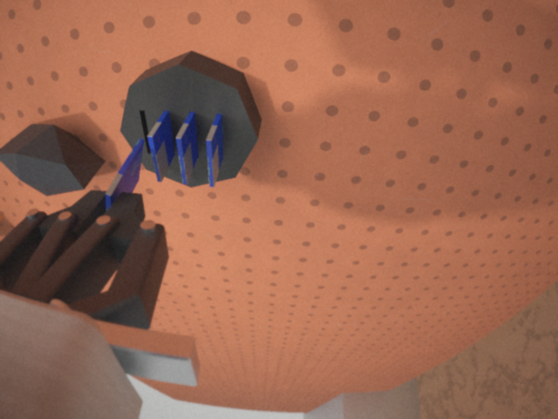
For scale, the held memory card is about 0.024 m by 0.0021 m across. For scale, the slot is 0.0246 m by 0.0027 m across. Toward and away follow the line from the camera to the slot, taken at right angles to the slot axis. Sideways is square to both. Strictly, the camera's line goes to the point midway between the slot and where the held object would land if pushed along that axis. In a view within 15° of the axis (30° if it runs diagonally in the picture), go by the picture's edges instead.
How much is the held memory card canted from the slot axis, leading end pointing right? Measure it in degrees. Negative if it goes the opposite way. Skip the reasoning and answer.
0

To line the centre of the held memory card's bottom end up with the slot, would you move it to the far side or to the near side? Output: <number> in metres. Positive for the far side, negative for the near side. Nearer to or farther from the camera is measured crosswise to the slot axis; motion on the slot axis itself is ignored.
-0.001

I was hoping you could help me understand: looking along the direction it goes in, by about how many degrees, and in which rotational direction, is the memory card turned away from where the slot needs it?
18° clockwise

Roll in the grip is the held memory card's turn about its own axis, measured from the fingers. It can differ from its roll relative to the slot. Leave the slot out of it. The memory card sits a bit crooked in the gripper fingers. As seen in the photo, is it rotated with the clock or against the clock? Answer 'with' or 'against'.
with

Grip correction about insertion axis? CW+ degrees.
-18°
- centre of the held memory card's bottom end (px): (139, 160)
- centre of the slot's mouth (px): (146, 133)
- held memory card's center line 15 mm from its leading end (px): (125, 183)
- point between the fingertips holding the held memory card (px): (117, 203)
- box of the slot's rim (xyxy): [139, 110, 152, 154]
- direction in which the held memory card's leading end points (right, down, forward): [0.05, -0.73, 0.68]
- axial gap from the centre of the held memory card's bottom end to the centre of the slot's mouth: 0.016 m
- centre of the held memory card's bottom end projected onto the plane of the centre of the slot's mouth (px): (152, 138)
